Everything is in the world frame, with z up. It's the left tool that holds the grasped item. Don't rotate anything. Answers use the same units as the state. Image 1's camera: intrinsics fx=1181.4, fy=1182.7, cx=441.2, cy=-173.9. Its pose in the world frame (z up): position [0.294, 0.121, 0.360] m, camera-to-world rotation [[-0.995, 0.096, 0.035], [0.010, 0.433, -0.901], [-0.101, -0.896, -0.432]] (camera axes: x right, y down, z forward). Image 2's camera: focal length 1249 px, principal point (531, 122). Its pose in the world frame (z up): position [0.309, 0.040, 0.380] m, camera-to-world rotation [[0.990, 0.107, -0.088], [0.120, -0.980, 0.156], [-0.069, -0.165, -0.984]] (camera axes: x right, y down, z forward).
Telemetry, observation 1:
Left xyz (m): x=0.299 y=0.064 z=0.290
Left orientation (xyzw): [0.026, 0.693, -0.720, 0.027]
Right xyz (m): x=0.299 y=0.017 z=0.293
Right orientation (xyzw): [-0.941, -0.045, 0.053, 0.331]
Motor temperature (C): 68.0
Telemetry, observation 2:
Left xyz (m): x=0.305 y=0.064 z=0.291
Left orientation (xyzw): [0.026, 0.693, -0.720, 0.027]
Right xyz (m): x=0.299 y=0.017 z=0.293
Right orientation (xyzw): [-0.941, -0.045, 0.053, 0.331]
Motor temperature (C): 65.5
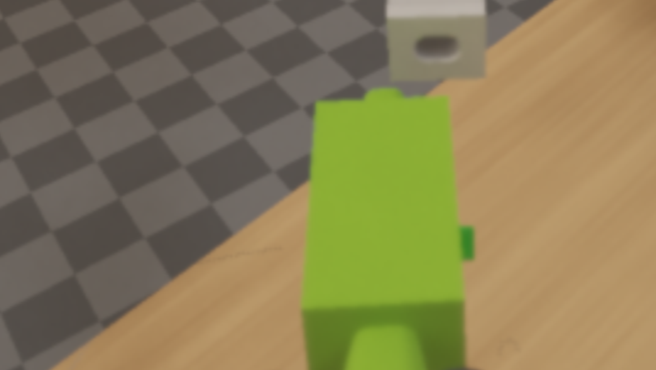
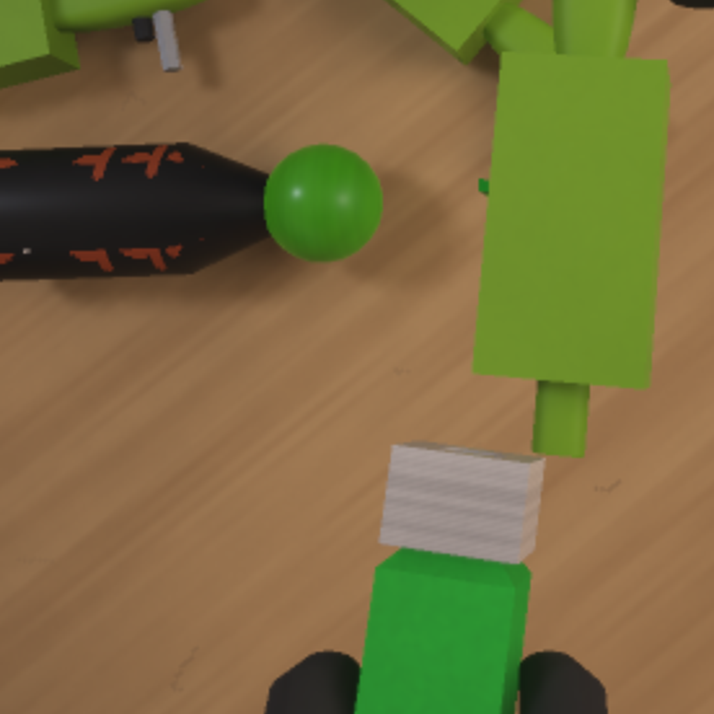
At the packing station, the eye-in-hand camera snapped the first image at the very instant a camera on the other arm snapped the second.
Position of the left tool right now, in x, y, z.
x=0.305 y=0.064 z=0.291

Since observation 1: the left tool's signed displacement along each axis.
x=0.006 y=0.000 z=0.001

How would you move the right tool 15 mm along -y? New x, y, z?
x=0.299 y=0.002 z=0.293
